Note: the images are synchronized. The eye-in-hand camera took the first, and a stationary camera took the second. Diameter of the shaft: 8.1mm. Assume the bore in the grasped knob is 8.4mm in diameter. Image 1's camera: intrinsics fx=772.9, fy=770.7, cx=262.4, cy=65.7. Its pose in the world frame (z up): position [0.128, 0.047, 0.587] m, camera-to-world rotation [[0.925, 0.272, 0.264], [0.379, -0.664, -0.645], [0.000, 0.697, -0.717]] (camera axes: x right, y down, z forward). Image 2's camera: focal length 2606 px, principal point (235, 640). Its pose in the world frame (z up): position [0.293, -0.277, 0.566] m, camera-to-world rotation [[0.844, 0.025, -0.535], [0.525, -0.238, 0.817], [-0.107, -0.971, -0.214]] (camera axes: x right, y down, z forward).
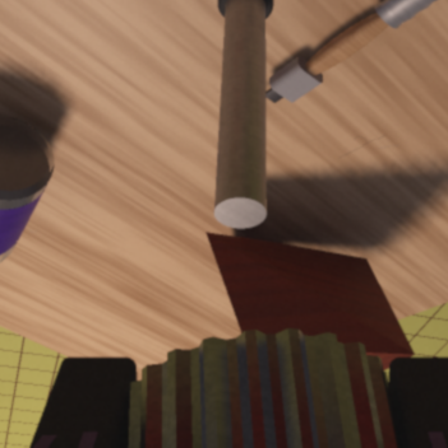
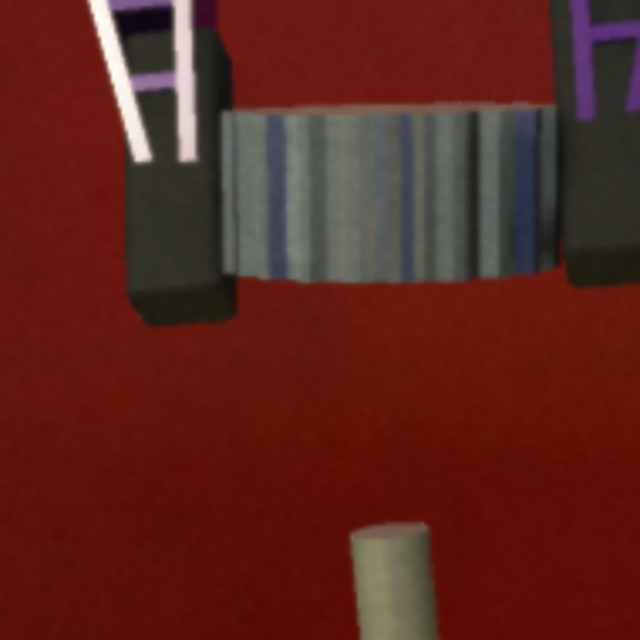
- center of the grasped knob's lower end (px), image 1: (258, 391)
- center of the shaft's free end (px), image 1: (240, 213)
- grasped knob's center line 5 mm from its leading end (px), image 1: (261, 431)
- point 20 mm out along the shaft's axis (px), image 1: (237, 336)
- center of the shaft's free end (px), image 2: (389, 531)
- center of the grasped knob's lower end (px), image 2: (391, 267)
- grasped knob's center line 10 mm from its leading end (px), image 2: (390, 166)
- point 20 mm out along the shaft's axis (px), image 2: (371, 338)
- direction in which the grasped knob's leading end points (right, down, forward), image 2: [0.02, 0.97, 0.23]
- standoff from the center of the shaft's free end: 27.0 mm
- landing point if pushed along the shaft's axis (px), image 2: (415, 531)
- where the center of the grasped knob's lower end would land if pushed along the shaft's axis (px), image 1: (258, 218)
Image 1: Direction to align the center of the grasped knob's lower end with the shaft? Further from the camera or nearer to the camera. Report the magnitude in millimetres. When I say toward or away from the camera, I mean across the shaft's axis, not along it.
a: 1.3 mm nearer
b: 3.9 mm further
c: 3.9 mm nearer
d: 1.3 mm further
a
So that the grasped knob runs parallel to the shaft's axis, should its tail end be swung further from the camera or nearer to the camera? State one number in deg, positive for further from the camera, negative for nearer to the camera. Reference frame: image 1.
0
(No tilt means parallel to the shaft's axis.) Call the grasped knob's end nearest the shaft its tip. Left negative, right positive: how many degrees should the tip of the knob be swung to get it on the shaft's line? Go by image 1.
5°
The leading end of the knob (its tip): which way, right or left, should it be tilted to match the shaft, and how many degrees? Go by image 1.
Right, 5°
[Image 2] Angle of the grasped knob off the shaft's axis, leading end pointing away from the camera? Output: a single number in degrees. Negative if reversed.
0
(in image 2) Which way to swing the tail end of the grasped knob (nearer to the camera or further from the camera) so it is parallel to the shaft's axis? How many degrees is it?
0 deg
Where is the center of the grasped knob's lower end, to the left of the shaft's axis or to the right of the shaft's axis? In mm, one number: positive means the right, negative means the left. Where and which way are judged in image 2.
2.7
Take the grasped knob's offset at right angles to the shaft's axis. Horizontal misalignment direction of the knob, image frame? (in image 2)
right
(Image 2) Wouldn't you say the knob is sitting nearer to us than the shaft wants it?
Yes
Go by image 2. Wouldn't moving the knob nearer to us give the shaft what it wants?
No
